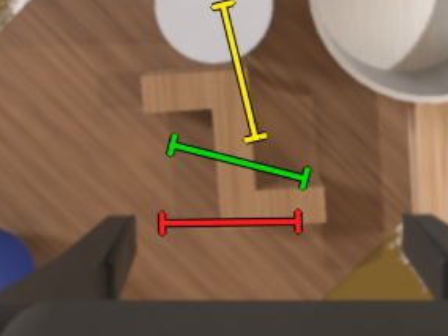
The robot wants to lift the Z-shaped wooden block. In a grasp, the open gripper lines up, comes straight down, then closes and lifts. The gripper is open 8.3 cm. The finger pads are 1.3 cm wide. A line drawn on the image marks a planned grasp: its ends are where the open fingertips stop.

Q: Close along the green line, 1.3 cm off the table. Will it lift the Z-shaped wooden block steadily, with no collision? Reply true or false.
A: false
